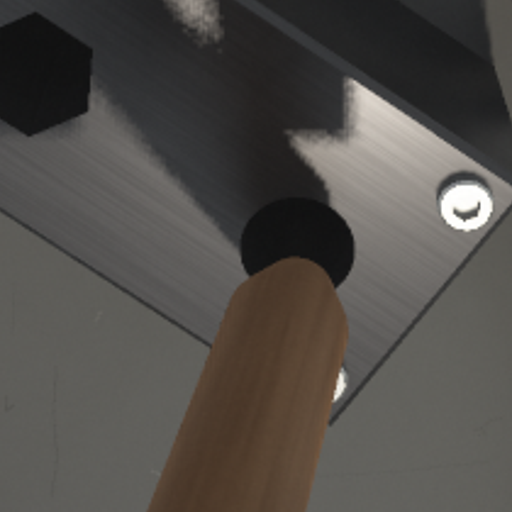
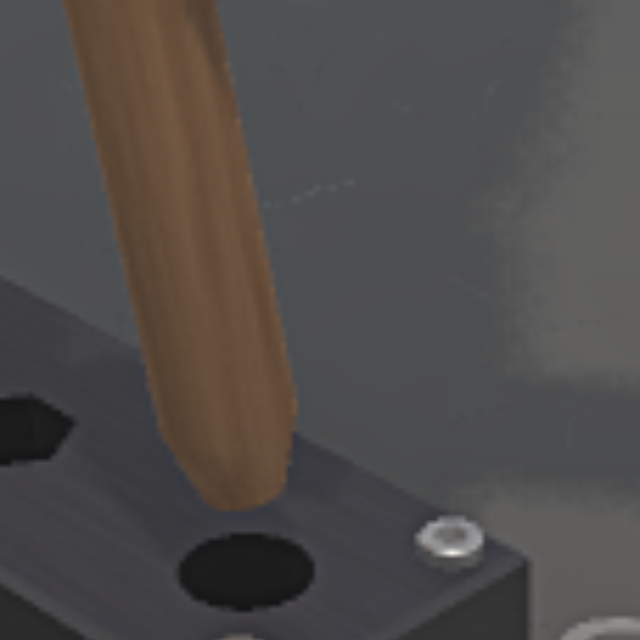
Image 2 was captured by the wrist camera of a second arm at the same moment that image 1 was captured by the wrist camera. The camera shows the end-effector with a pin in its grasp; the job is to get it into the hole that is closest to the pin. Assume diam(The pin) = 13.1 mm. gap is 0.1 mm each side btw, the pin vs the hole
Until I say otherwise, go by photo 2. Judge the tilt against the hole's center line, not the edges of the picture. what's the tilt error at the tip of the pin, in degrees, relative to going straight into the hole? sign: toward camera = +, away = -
+3°

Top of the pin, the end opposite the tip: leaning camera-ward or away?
Away

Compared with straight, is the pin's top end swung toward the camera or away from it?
The top end is swung away from the camera.

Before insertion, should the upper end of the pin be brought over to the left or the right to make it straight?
right

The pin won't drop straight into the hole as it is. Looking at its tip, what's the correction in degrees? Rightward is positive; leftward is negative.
-9°
